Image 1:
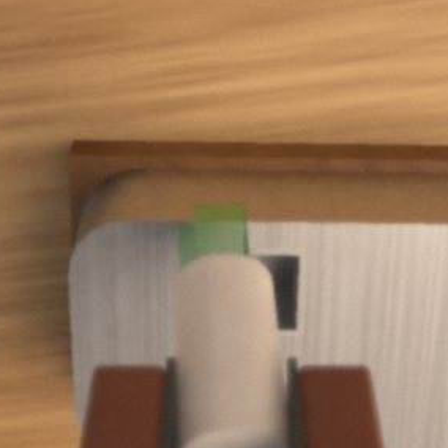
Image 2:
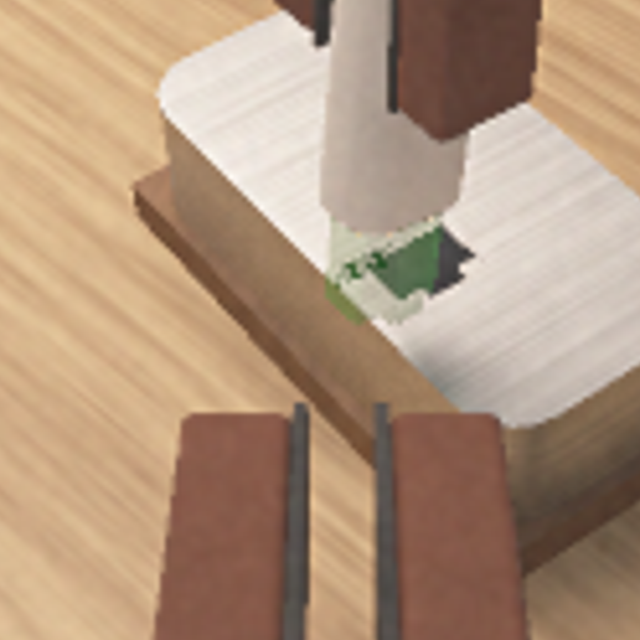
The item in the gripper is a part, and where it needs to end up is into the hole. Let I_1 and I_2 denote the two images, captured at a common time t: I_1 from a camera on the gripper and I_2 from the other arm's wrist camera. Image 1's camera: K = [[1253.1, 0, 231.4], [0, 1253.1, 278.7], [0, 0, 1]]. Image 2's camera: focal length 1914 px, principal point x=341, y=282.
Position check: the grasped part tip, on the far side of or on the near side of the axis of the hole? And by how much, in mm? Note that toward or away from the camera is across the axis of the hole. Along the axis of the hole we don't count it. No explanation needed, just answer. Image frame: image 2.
near side, 13.8 mm

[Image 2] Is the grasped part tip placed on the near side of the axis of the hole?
yes

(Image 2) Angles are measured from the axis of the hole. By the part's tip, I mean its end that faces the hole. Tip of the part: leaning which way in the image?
Left

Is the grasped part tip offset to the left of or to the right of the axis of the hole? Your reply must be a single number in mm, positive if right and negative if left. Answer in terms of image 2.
-5.5

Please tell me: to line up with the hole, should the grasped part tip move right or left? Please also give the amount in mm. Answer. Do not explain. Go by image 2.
right, 5.5 mm

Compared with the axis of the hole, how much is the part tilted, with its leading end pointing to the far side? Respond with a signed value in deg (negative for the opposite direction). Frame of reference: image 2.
-7.7

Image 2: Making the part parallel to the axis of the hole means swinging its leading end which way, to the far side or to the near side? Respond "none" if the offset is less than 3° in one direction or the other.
far side

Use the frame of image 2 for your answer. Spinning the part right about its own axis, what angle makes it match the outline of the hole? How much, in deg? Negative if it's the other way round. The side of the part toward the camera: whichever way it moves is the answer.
-0.9
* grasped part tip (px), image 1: x=219, y=239
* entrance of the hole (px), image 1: x=273, y=292
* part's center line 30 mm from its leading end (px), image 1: x=228, y=384
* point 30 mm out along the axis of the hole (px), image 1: x=280, y=400
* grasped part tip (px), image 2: x=378, y=295
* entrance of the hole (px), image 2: x=421, y=261
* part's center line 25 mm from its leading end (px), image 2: x=397, y=127
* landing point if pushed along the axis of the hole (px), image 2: x=380, y=344
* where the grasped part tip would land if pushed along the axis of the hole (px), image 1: x=220, y=213

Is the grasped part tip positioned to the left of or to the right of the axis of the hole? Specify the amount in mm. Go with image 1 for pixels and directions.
left, 7.3 mm

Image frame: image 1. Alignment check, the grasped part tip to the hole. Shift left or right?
right
